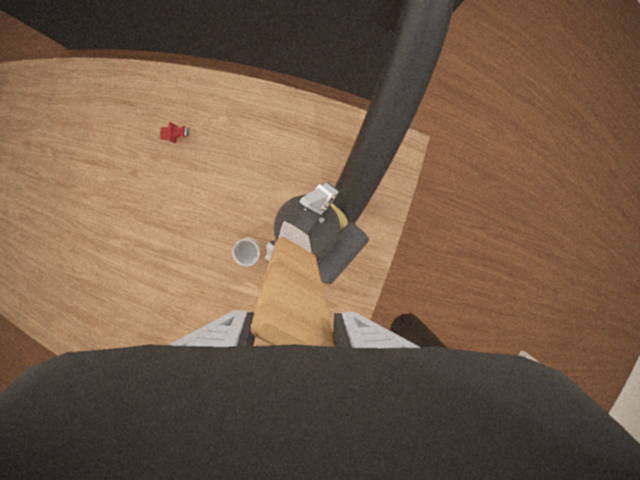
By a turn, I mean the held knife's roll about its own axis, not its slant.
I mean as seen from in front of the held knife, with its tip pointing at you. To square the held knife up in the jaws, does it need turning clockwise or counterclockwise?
Clockwise
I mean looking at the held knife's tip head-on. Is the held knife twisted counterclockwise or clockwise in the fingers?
Counterclockwise
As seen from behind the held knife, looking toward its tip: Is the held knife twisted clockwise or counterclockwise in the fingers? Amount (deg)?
31° clockwise
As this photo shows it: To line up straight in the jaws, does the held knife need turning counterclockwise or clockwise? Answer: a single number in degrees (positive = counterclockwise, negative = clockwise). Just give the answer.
31
